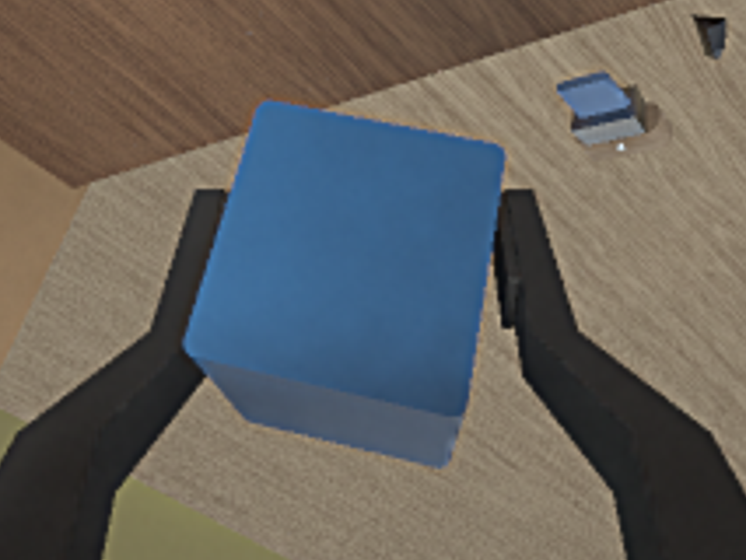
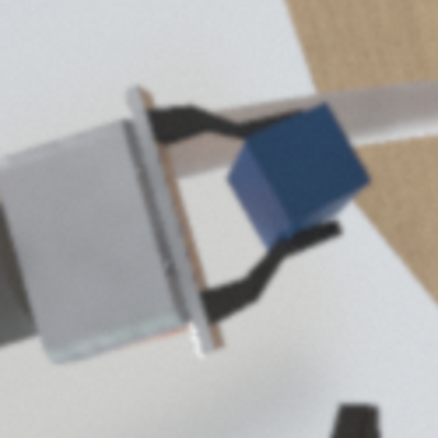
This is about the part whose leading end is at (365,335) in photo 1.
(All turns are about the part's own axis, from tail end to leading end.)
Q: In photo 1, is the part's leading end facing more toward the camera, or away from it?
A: away
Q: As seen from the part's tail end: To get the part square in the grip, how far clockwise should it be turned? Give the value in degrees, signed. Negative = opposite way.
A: -13
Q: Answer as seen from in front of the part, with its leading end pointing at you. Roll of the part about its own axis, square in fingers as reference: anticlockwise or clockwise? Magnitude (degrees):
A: anticlockwise, 13°
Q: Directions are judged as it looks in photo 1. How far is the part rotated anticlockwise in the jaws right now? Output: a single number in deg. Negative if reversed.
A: -13
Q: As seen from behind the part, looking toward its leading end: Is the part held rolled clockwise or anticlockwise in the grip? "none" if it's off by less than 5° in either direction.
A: clockwise
